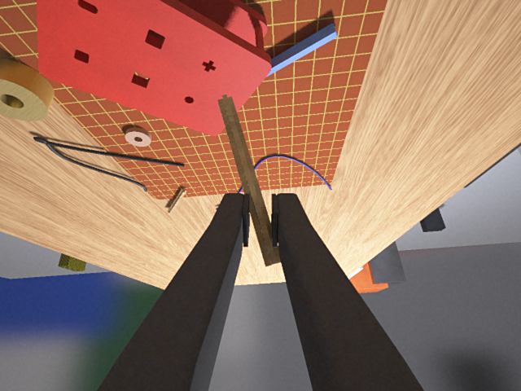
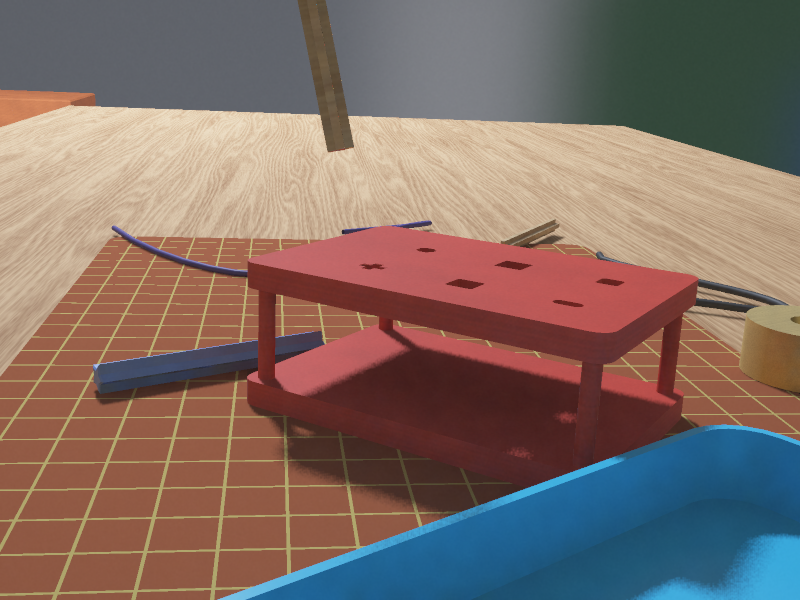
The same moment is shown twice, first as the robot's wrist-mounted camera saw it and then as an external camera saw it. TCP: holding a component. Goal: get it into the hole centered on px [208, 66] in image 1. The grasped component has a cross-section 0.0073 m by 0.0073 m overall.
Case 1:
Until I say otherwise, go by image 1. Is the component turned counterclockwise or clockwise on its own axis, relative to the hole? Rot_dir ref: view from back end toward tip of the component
Counterclockwise
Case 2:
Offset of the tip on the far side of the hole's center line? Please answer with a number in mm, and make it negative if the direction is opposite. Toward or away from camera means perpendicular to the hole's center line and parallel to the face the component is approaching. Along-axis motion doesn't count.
-9
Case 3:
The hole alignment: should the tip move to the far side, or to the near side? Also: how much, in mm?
9 mm to the far side
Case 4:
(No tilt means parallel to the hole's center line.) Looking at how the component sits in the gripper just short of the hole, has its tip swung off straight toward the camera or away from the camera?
Its tip has swung 7° toward the camera.
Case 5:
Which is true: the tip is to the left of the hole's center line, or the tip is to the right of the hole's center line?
Right
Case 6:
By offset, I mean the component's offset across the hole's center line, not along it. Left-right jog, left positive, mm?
9 mm
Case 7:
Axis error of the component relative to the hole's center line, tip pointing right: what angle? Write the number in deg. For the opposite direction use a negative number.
-14
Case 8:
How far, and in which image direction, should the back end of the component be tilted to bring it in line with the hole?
14° to the left
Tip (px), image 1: (224, 99)
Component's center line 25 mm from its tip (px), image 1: (237, 143)
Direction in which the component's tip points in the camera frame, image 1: [-0.28, -0.92, 0.28]
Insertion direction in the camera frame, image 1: [-0.06, -0.90, 0.44]
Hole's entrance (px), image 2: (372, 266)
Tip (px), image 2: (341, 150)
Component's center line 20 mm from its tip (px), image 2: (326, 75)
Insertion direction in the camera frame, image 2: [-0.04, 0.96, 0.26]
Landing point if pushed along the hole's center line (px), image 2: (337, 271)
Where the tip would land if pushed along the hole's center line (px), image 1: (224, 53)
